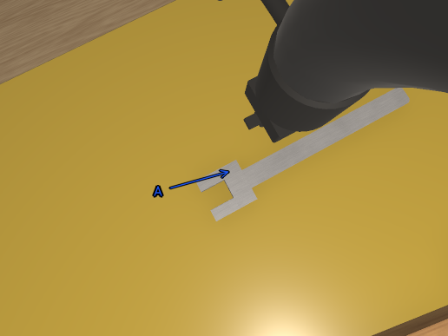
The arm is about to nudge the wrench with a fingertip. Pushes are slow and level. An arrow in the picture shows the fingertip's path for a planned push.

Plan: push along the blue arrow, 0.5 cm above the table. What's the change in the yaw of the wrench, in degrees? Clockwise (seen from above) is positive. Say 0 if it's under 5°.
0
